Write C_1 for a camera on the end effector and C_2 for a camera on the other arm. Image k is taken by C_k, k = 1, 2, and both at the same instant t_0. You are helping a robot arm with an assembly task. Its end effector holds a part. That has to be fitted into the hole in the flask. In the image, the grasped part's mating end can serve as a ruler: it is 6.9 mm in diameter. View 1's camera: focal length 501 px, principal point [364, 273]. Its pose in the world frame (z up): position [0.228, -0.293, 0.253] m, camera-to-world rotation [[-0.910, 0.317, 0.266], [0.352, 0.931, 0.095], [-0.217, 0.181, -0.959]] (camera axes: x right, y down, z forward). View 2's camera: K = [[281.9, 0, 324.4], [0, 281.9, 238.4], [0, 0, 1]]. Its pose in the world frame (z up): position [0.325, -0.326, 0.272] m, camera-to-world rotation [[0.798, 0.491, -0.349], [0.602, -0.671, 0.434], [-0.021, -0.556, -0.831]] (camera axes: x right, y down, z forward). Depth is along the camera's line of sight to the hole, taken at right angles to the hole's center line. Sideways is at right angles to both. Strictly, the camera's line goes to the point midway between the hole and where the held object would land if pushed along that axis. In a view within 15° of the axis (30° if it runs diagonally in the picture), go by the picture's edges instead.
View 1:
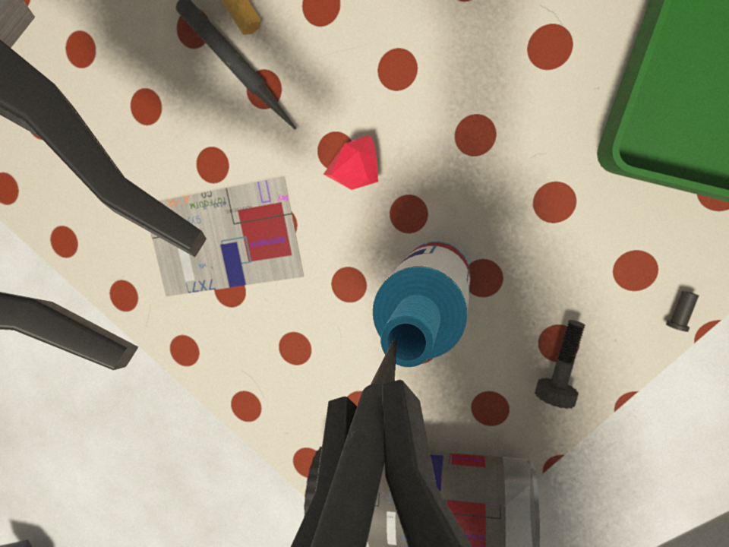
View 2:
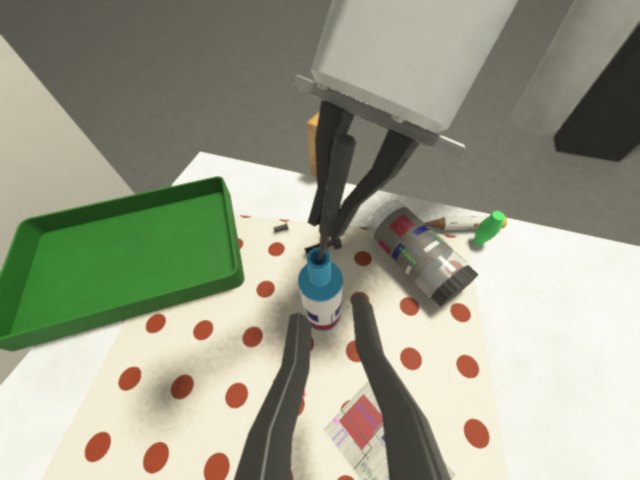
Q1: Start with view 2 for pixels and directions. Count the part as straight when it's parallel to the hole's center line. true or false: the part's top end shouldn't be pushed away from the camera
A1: true
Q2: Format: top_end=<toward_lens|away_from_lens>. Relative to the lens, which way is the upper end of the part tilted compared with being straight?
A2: top_end=away_from_lens
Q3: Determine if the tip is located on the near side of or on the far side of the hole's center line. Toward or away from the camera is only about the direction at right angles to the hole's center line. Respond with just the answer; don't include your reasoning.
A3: near side
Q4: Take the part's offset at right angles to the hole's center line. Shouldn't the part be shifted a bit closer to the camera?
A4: No
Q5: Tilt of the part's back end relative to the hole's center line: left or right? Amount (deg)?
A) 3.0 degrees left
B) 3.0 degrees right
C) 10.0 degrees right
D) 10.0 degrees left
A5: C
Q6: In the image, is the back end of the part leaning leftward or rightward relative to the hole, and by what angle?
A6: Rightward, 10.0°
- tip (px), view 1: [394, 341]
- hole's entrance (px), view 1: [406, 342]
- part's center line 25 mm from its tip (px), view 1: [381, 391]
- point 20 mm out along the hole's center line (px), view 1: [396, 366]
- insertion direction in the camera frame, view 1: [0.22, -0.18, 0.96]
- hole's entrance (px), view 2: [318, 257]
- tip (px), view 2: [319, 259]
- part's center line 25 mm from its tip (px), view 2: [325, 234]
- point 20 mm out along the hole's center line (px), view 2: [317, 241]
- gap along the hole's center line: 0.3 cm
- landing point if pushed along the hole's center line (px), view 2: [319, 261]
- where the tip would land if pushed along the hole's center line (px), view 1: [396, 338]
